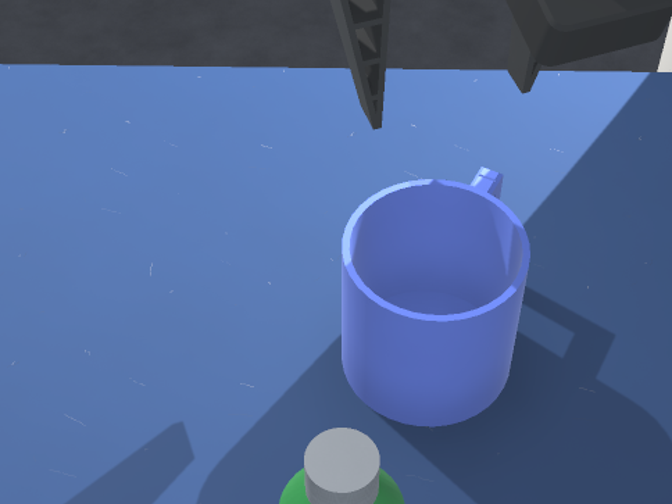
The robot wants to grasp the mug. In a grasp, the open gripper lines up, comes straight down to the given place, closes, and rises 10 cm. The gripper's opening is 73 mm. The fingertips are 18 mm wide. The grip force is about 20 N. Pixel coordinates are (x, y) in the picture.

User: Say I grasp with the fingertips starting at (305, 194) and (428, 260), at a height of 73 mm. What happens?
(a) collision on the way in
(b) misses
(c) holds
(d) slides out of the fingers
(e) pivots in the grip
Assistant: c
